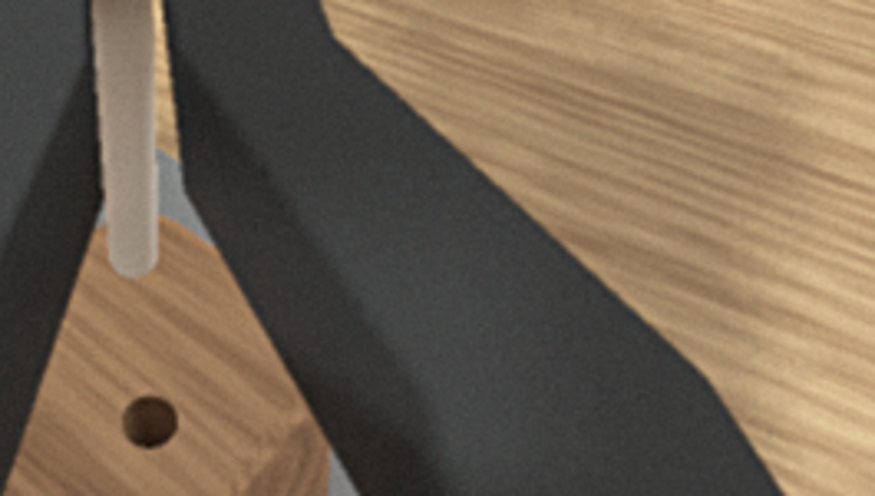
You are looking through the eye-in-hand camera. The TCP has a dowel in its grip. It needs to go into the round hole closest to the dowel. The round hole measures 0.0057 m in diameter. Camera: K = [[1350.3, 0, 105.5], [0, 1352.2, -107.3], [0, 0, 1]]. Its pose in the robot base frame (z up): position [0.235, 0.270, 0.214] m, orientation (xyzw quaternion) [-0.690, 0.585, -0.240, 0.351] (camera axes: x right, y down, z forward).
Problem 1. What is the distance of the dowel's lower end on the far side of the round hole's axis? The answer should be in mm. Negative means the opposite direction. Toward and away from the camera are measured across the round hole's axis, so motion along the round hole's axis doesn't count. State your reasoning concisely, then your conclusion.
Bottom at [132, 254], round hole at [149, 421]
Gap along the axis ≈ 22.1 mm
Pushed straight in, it lands at [147, 385]
Its miss has a component of 35.8 px to the far side
Scale that way ≈ 9.33 px/mm
Offset = 35.8 / 9.33 = 3.8 mm
Final answer: 3.8
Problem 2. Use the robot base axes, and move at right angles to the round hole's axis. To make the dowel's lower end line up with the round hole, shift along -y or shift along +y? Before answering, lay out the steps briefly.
Move right ≈ -0.2 mm, along [0.28, -0.96, 0.00]
Move to the far side ≈ -3.8 mm, along [0.96, 0.28, 0.00]
y: -0.2 × -0.96 + -3.8 × 0.28 = -0.9 mm
Final answer: -y
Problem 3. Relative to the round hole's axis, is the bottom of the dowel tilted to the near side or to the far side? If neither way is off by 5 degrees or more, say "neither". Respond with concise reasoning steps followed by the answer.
Bottom at [132, 254]
30 mm back along its center line: [125, 68]
If it were straight, that would be at [106, 20]
The difference has a component of 46.3 px to the near side
At about 9.67 px/mm, that's 46.3 / 9.67 = 4.8 mm
Its upper end leans asin(4.8 / 30) = 9° that way, so its bottom points to the far side
Final answer: far side
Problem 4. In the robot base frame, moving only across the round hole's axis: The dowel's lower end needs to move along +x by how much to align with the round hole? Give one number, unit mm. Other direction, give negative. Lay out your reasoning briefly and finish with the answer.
Move right ≈ -0.2 mm, along [0.28, -0.96, 0.00]
Move to the far side ≈ -3.8 mm, along [0.96, 0.28, 0.00]
x: -0.2 × 0.28 + -3.8 × 0.96 = -3.7 mm
Final answer: -3.7
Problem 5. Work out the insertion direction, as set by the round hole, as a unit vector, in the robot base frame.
[0.00, 0.00, -1.00]
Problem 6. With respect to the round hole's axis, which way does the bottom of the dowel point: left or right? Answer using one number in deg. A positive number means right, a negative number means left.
-2
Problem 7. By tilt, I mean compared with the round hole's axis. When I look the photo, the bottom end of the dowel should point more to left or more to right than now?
right
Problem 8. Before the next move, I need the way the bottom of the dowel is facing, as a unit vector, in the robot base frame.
[0.14, 0.08, -0.99]
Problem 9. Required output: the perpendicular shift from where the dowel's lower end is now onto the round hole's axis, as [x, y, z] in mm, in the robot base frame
[-3.7, -0.9, 0.0]
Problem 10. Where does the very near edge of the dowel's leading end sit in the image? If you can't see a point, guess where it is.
[135, 277]
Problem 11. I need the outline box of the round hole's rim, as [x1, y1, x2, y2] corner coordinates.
[121, 395, 178, 449]
